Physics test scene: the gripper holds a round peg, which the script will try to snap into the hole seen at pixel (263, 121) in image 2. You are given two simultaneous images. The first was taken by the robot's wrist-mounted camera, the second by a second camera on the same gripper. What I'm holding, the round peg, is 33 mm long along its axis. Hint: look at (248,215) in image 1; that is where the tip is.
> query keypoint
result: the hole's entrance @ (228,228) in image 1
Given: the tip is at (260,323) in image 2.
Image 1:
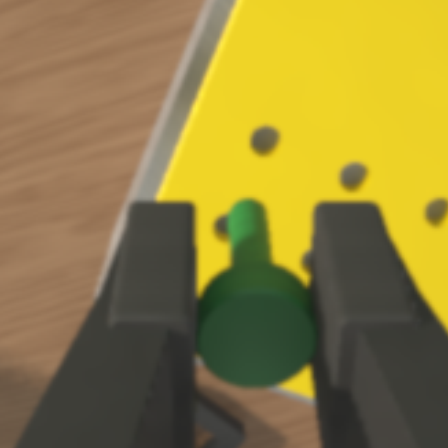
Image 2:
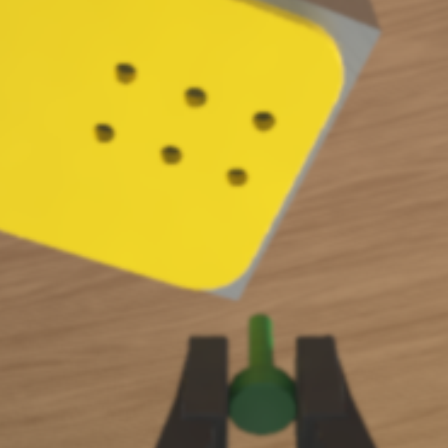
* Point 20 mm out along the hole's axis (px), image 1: (230,259)
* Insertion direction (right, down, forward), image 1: [0.00, -0.33, 0.94]
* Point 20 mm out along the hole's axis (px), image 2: (264,158)
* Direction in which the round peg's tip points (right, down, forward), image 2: [0.00, -0.44, 0.90]
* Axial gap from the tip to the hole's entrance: 61 mm
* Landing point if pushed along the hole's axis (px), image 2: (257,183)
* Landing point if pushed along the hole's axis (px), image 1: (236,131)
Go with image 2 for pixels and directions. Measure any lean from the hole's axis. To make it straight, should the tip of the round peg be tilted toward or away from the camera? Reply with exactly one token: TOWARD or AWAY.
TOWARD
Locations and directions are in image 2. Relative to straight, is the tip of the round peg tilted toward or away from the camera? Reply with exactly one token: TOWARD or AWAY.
AWAY
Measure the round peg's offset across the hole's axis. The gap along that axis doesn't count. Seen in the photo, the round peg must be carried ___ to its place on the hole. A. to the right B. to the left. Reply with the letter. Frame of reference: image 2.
A
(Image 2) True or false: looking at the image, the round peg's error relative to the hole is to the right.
False
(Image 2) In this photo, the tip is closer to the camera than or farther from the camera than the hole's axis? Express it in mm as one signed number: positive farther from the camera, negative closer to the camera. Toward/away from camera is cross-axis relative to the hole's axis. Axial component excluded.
22
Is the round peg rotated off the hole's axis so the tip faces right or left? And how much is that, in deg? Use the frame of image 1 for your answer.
1 degree right
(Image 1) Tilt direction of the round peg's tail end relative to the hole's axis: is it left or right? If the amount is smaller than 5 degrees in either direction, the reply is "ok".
ok
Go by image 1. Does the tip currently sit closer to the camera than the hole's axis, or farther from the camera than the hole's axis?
Closer
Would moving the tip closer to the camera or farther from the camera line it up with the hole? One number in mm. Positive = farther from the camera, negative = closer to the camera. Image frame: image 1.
21
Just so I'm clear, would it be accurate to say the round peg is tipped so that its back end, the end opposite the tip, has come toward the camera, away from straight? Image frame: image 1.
No
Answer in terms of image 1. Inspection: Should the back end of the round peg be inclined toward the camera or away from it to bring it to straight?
The back end should be inclined 10° toward the camera.
